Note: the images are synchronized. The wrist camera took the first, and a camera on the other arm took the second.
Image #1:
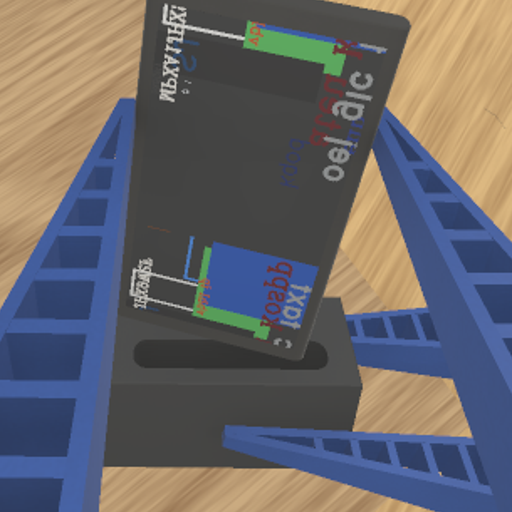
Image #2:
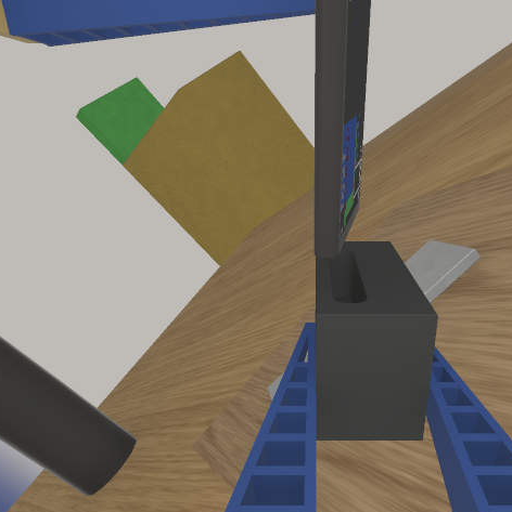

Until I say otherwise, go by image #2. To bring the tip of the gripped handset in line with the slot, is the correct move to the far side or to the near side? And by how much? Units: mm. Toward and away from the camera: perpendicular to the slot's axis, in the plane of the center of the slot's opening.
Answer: near side, 7.2 mm
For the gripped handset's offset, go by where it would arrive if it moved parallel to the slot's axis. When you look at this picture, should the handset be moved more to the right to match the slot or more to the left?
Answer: right
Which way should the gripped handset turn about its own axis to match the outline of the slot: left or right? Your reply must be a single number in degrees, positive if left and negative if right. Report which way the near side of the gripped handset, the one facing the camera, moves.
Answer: -12
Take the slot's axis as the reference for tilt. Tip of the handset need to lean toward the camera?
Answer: Yes
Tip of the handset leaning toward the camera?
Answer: No
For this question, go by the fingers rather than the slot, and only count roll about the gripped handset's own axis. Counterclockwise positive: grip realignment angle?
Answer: +12°
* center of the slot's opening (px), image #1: (230, 354)
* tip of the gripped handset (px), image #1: (208, 328)
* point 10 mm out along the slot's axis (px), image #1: (232, 332)
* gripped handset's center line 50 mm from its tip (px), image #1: (235, 196)
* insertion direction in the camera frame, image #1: [-0.01, 0.85, 0.52]
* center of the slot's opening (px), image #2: (344, 272)
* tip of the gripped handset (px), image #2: (339, 229)
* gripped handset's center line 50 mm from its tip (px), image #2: (345, 67)
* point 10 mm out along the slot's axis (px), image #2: (345, 244)
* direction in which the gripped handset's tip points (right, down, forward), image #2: [-0.01, 0.86, 0.51]
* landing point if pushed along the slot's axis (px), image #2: (338, 266)
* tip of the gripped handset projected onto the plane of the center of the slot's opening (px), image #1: (206, 359)
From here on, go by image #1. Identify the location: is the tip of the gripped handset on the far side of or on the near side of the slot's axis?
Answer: near side
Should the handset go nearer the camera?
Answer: No
